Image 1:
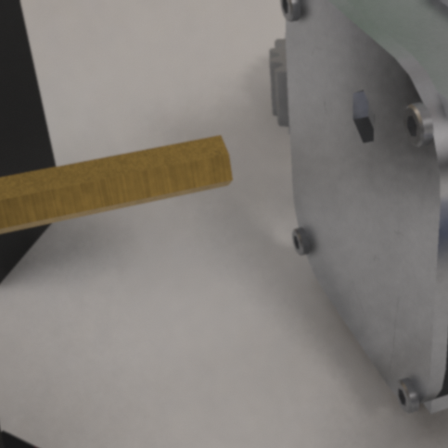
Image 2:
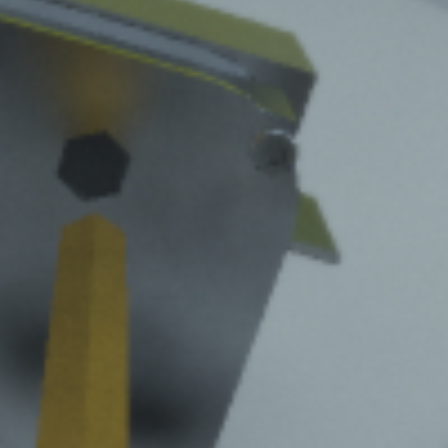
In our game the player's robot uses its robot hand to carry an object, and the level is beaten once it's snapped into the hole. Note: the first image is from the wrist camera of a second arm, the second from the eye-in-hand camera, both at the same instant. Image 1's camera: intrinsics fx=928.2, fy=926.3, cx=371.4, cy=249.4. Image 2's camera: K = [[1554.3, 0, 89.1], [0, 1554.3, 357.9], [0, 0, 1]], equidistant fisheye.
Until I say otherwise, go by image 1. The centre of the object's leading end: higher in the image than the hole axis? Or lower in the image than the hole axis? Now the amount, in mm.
lower, 2 mm
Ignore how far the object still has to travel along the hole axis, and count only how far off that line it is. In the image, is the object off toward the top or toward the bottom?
Bottom
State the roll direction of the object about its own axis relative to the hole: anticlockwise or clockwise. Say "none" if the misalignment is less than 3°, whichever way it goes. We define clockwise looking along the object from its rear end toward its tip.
anticlockwise
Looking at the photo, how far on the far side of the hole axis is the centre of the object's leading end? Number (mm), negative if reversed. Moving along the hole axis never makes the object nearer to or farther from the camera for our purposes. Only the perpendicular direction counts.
0
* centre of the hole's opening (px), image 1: x=363, y=117
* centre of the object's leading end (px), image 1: x=224, y=160
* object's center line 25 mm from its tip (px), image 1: x=39, y=198
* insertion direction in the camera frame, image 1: [0.91, -0.23, 0.34]
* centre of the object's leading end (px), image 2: x=91, y=247
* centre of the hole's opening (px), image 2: x=93, y=166
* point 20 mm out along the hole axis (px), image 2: x=91, y=222
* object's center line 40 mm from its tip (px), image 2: x=82, y=420
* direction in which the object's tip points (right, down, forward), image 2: [0.02, -0.39, 0.92]
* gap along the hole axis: 21 mm
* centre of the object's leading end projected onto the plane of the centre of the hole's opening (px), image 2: x=93, y=184
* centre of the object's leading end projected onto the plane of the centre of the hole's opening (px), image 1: x=365, y=131
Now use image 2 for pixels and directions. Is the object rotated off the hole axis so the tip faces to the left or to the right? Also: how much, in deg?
right, 1°
